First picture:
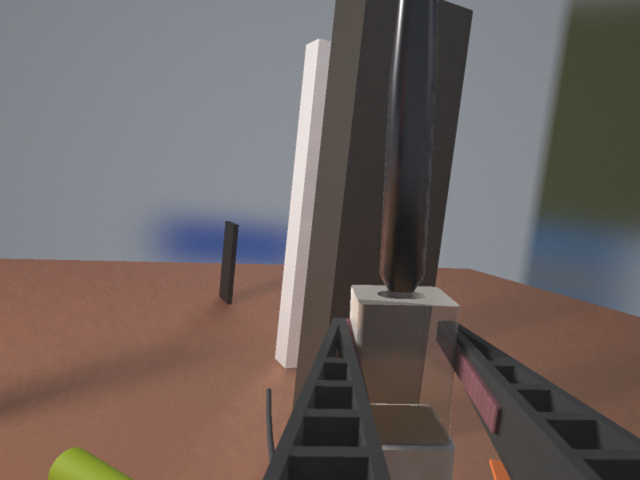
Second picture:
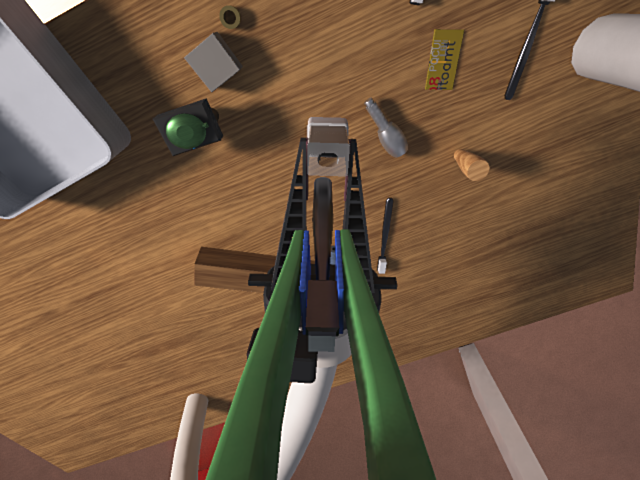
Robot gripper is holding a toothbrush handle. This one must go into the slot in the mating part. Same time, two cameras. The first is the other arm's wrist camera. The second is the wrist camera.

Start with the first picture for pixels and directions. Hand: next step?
Move the toothbrush handle 12 mm away from the camera. Then guide it straight in.
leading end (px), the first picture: (401, 290)
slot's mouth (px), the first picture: (401, 294)
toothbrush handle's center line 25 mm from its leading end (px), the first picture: (407, 185)
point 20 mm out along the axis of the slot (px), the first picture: (406, 219)
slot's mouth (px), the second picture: (328, 159)
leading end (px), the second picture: (323, 180)
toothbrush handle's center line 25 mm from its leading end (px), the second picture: (322, 198)
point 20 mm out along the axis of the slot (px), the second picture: (328, 172)
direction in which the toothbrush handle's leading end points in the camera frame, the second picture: [0.01, -0.54, 0.84]
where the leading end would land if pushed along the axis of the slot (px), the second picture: (323, 177)
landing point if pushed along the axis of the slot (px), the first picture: (400, 306)
